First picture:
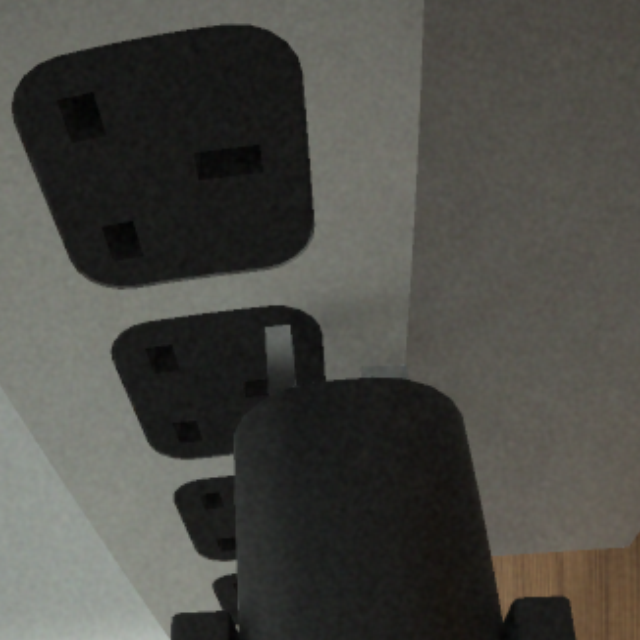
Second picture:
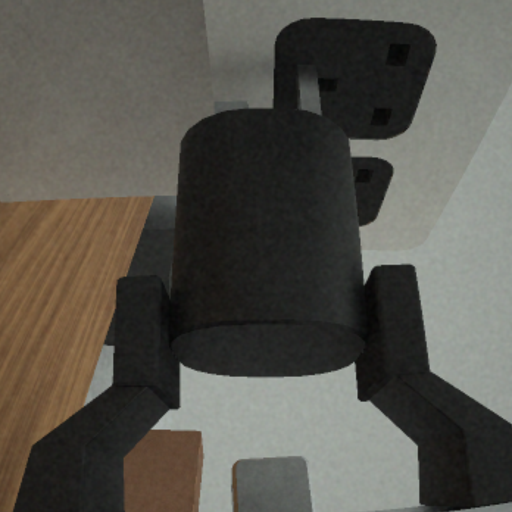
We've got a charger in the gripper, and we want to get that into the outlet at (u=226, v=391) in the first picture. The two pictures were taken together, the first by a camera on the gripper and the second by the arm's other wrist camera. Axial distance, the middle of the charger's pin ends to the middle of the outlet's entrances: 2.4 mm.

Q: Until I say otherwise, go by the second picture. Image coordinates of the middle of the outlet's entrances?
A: (350, 86)

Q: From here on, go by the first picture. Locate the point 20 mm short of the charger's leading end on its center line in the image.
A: (351, 467)

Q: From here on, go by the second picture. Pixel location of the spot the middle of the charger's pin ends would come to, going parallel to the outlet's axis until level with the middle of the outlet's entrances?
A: (262, 97)

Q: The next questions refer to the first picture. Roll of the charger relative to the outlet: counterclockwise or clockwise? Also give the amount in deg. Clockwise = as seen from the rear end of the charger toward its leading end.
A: 0 deg

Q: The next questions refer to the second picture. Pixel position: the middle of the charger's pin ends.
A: (263, 104)

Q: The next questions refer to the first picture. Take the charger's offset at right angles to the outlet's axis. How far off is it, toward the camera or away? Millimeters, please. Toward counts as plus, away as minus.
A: +5.5 mm

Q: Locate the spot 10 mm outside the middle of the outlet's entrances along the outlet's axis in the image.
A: (227, 434)

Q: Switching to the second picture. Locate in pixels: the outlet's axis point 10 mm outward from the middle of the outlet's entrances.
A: (355, 117)

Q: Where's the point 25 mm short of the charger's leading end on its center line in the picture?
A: (265, 192)

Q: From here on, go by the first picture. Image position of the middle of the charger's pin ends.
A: (340, 374)

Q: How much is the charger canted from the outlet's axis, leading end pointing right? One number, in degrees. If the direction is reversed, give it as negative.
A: 0

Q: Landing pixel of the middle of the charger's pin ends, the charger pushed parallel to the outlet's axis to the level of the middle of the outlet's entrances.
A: (338, 364)

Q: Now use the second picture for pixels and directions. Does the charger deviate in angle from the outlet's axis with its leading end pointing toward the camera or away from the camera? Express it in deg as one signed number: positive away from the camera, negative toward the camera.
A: 0
